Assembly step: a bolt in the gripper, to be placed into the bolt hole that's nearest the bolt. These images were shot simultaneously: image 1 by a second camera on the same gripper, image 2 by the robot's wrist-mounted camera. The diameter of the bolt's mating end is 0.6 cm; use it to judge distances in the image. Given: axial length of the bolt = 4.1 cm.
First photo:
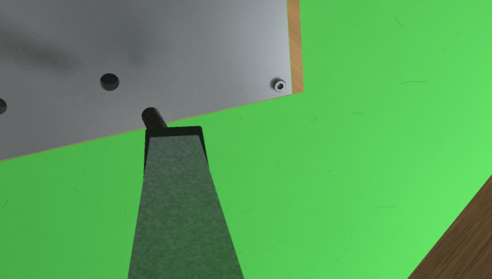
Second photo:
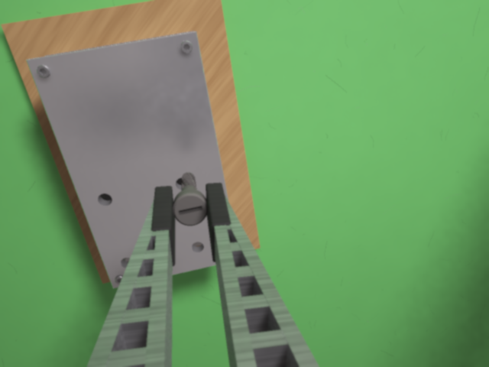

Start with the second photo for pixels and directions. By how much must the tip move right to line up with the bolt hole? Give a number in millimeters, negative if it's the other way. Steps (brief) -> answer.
Tip at (188,178), bolt hole at (182,183)
Gap along the axis ≈ 22.6 mm
Pushed straight in, it lands at (187,161)
Its miss has a component of 5.9 px right
Scale that way ≈ 2.05 px/mm
Offset = 5.9 / 2.05 = 2.9 mm
Final answer: -2.9
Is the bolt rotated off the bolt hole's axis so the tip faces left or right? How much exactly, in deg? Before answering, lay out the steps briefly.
Tip at (188,178)
30 mm back along its center line: (189,200)
If it were straight, that would be at (190,210)
The difference has a component of 0.2 px left
At about 2.84 px/mm, that's 0.2 / 2.84 = 0.1 mm
Its rear end leans asin(0.1 / 30) = 0° that way
Final answer: 0°
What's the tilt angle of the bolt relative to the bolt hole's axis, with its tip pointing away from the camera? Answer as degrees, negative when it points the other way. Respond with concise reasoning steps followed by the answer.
Tip at (188,178)
30 mm back along its center line: (189,200)
If it were straight, that would be at (190,210)
The difference has a component of 9.6 px closer to the camera
At about 2.52 px/mm, that's 9.6 / 2.52 = 3.8 mm
Its rear end leans asin(3.8 / 30) = 7° that way, so its tip points farther from the camera
Final answer: 7
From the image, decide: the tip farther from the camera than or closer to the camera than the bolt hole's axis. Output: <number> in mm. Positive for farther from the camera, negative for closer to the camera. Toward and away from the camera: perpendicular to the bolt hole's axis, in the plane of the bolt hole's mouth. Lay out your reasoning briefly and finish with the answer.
The second photo: tip at (188,178), bolt hole at (182,183)
The first photo: tip at (150,115), bolt hole at (109,82)
Let g be the gap along the axis, d the offset away from the second photo's camera, and s the offset to the right in the second photo
s ≈ 2.9 mm
In the second photo it looks -2.2 mm out along the axis: 0.39 g + 0.92 d - 0.02 s = -2.2
In the first photo it looks 11.9 mm across the axis (right is positive): -1.0 d + 0.01 s = 11.9
Solving: g = 22.5 mm, d = -11.9 mm
Final answer: -11.9
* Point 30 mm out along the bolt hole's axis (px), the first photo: (112,119)
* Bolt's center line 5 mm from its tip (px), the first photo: (153,121)
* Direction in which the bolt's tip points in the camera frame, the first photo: [-0.39, -0.46, 0.79]
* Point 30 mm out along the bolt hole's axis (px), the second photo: (183,211)
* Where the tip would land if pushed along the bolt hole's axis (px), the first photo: (143,87)
